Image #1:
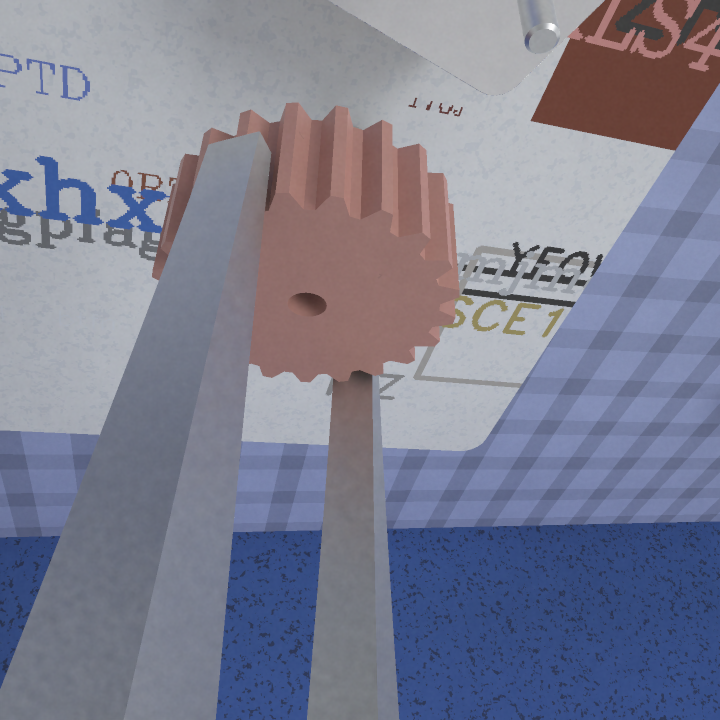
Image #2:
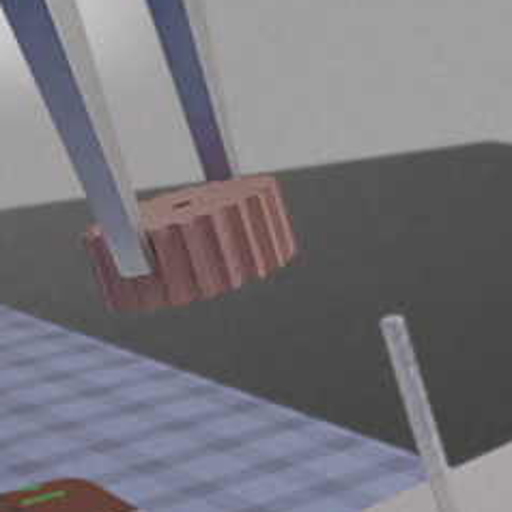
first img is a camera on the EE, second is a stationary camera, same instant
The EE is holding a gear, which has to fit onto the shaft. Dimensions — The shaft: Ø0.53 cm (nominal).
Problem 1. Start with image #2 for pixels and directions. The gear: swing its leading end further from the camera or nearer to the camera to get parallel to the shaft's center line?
Further
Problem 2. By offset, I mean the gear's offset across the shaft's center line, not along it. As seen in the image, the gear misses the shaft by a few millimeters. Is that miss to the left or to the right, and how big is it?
To the left, 37 mm
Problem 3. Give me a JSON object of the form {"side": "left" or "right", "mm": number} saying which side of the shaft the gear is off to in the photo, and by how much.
{"side": "left", "mm": 37}
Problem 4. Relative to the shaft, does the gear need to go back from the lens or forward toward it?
Forward toward the lens, 12 mm.
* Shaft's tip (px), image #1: (542, 41)
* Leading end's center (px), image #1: (313, 220)
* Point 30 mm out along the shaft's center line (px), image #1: (572, 191)
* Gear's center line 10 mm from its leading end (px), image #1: (309, 269)
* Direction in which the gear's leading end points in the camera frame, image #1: [0.02, -0.84, 0.54]
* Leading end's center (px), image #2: (201, 276)
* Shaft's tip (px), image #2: (391, 318)
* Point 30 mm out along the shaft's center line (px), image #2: (353, 195)
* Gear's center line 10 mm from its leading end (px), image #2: (188, 234)
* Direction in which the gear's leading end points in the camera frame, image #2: [0.24, 0.93, 0.29]
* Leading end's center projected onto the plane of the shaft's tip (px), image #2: (228, 353)
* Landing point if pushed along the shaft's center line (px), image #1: (317, 132)
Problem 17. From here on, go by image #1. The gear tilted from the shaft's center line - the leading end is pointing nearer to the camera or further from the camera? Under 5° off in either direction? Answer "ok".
ok
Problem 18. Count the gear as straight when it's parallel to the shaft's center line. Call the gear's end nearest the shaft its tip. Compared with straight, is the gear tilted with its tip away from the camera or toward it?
It's tilted with its tip away from the camera.
